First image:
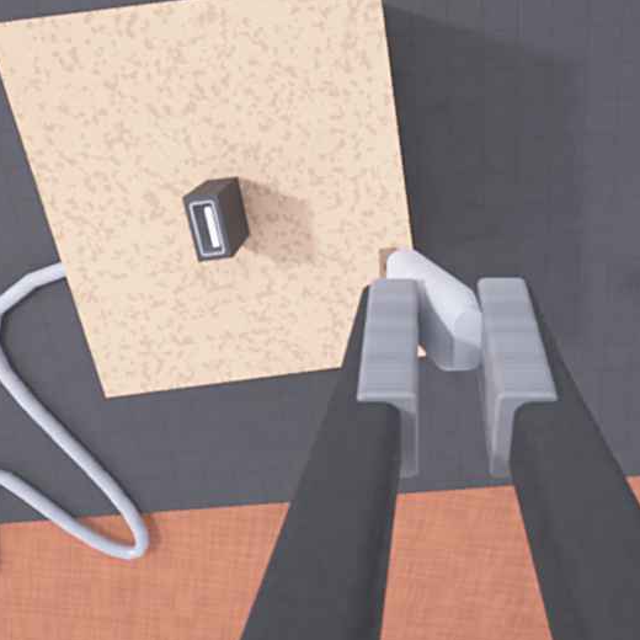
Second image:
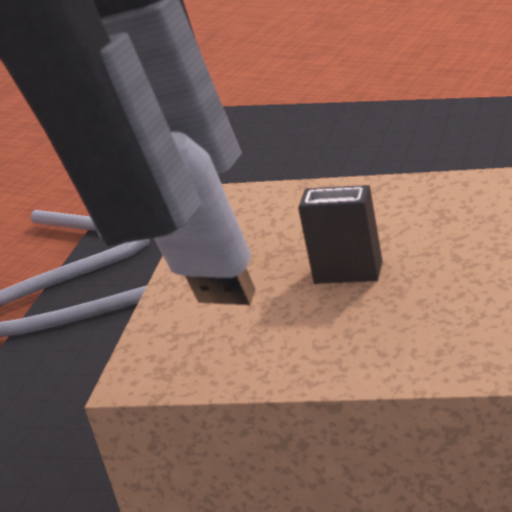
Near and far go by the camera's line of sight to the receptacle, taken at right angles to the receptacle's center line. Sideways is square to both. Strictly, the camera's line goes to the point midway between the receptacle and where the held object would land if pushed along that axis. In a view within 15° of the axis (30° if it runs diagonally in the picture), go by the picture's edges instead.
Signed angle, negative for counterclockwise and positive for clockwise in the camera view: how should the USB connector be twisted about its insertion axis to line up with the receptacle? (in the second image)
-6°
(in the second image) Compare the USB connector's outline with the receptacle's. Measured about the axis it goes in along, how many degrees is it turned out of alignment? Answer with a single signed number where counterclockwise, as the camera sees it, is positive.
-6 degrees
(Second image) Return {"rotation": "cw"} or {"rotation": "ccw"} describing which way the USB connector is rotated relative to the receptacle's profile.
{"rotation": "cw"}
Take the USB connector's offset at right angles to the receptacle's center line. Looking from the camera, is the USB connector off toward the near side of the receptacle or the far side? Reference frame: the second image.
Near side
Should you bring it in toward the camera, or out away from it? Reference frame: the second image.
Out away from it
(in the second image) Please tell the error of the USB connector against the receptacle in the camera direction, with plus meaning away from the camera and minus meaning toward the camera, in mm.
-34.4 mm
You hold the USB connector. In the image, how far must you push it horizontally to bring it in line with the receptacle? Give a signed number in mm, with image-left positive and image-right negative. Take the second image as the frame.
-28.2 mm
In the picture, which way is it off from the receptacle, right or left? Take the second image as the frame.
left
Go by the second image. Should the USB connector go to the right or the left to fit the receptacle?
It should go to the right.
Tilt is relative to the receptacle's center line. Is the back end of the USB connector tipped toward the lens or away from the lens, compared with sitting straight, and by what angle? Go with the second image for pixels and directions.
Toward the lens, 17°
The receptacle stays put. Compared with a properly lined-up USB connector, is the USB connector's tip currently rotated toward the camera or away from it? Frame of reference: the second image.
The tip is rotated 17° away from the camera.
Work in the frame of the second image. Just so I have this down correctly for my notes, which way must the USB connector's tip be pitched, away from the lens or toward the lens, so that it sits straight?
Toward
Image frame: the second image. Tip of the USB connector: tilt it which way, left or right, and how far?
6° to the left
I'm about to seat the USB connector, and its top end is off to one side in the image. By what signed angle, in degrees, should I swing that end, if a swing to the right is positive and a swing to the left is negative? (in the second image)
6°
